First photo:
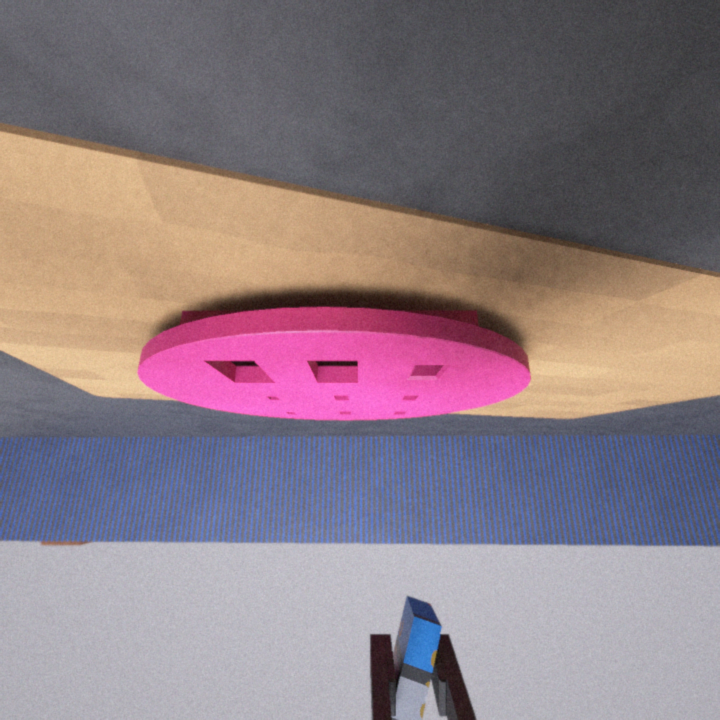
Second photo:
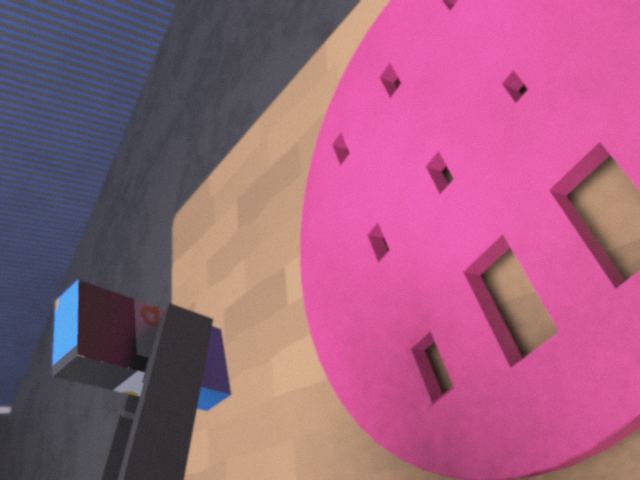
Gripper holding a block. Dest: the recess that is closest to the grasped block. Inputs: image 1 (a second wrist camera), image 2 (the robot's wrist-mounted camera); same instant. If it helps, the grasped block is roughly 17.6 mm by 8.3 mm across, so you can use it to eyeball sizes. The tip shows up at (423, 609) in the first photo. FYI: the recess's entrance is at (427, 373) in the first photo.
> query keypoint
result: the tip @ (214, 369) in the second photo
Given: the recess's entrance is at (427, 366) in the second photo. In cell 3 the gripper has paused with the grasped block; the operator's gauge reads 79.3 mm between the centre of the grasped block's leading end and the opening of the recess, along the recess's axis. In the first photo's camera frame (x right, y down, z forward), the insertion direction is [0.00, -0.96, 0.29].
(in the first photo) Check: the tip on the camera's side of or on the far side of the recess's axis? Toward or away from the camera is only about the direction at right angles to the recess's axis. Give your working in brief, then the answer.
The first photo: tip at (423, 609), recess at (427, 373)
The second photo: tip at (214, 369), recess at (427, 366)
Let g be the gap along the axis, d the offset away from the first photo's camera, and s the offset to the right in the first photo
s ≈ -5.7 mm
In the first photo it looks 73.7 mm out along the axis: 0.97 g + 0.26 d + 0.01 s = 73.7
In the second photo it looks 4.3 mm across the axis (down is positive): -0.73 d + 0.69 s = 4.3
Solving: g = 79.1 mm, d = -11.3 mm
Answer: camera's side
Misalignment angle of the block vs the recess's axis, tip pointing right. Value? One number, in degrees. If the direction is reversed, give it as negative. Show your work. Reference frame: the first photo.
Tip at (423, 609)
20 mm back along its center line: (406, 683)
If it were straight, that would be at (426, 687)
The difference has a component of 20.1 px left
At about 3.42 px/mm, that's 20.1 / 3.42 = 5.9 mm
Its tail end leans asin(5.9 / 20) = 17° that way, so its tip points right
Answer: 17
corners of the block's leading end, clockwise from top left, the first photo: (406, 595), (430, 603), (442, 626), (414, 616)
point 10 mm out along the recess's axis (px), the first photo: (428, 397)
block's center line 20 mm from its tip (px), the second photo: (143, 348)
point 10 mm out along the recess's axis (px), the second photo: (404, 364)
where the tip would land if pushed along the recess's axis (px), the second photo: (454, 382)
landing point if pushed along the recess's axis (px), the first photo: (412, 366)
